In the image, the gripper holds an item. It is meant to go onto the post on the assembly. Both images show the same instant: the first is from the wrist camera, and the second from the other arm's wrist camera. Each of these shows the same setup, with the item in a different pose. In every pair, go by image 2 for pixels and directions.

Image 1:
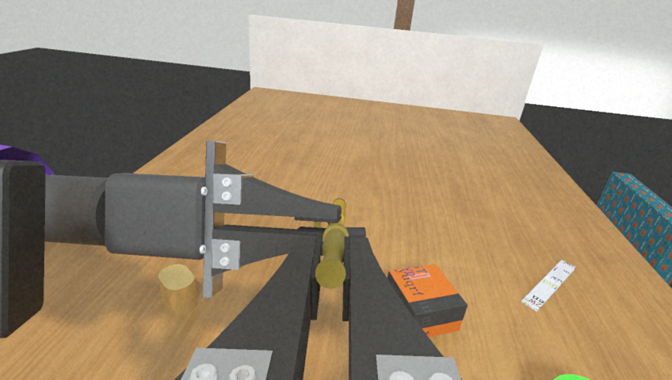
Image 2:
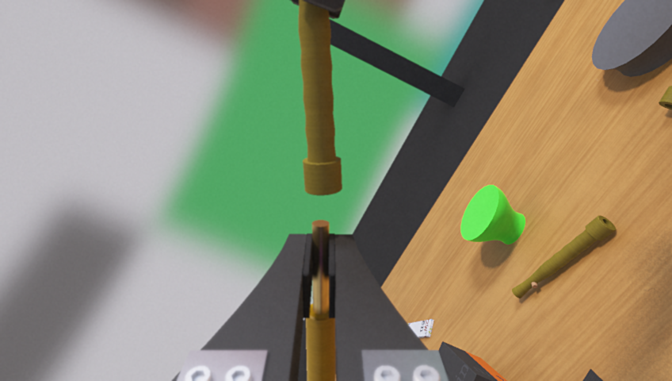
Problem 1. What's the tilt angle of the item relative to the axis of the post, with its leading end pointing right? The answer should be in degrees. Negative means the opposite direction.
3

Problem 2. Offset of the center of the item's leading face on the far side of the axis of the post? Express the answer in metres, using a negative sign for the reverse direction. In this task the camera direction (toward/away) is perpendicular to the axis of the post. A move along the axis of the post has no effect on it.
0.002

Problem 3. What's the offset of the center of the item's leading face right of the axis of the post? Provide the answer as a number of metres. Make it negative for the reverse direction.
0.001

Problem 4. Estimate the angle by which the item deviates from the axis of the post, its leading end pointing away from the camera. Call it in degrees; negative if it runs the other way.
0

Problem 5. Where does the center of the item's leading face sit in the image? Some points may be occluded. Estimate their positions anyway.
(323, 189)

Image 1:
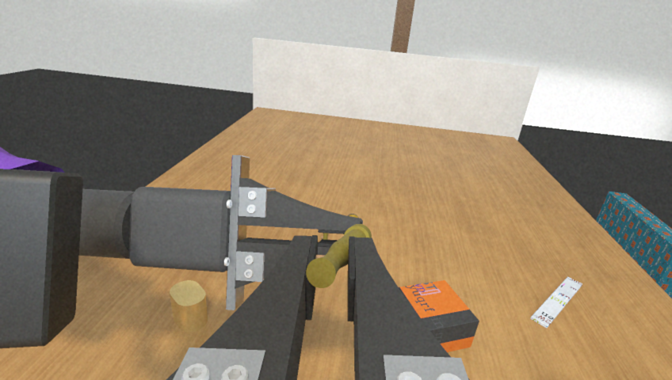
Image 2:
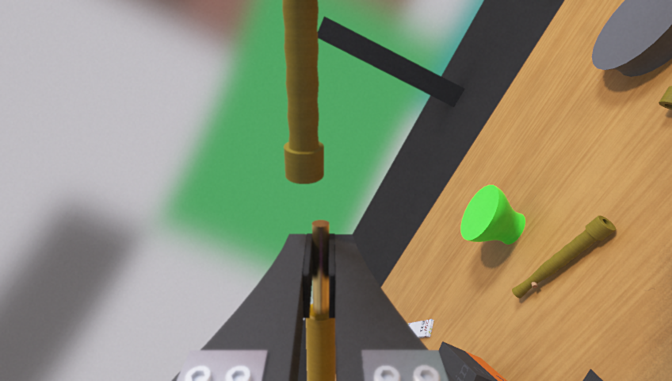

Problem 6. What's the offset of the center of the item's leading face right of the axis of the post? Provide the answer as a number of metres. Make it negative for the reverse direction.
-0.005

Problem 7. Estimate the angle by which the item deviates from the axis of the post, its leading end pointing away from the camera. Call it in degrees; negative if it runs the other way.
10

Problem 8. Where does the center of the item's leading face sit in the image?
(304, 175)

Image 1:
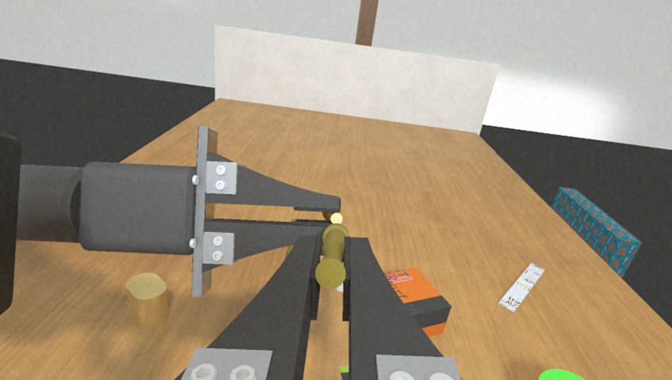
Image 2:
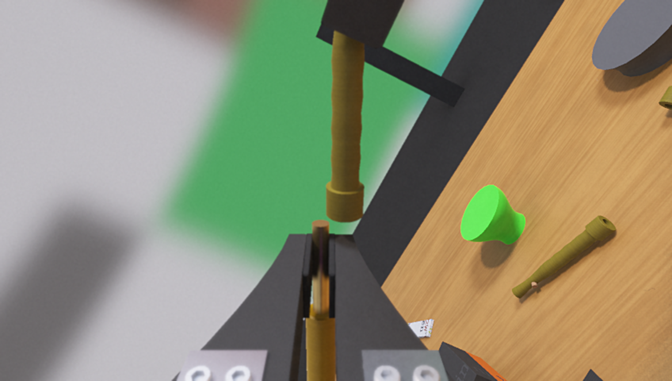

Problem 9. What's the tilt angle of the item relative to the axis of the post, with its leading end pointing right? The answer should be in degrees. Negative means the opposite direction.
0

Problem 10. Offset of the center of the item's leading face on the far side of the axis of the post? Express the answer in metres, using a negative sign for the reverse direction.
0.000

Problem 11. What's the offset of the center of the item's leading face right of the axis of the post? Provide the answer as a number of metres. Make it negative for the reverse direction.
0.008

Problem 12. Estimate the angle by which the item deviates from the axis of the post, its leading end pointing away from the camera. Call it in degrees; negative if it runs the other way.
6

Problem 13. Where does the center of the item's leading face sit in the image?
(344, 214)

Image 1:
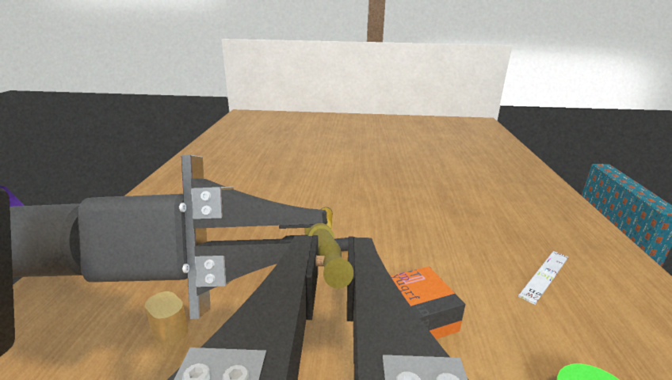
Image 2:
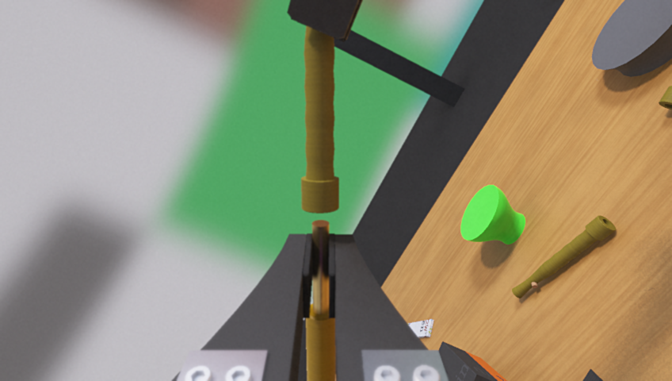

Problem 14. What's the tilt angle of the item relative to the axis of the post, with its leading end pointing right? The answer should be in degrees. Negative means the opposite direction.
0

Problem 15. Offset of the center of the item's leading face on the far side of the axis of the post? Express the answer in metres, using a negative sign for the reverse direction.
0.000

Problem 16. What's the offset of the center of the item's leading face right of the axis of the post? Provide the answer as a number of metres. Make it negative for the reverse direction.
0.000

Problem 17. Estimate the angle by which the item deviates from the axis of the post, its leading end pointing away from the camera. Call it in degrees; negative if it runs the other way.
-6

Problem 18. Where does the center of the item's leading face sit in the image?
(320, 208)

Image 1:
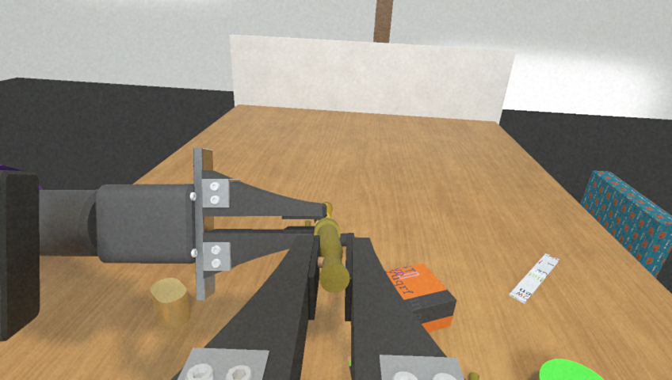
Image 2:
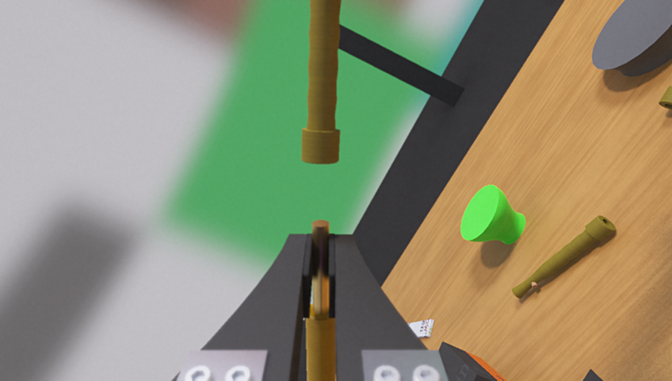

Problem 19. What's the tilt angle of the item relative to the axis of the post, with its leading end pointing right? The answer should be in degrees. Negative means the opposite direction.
-2

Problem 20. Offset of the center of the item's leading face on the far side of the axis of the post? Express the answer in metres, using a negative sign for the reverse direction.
0.004

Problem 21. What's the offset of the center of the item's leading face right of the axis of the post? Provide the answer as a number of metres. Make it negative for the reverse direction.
0.000

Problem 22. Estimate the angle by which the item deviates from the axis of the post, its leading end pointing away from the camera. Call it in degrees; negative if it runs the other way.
-3

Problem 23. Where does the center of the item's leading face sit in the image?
(320, 160)
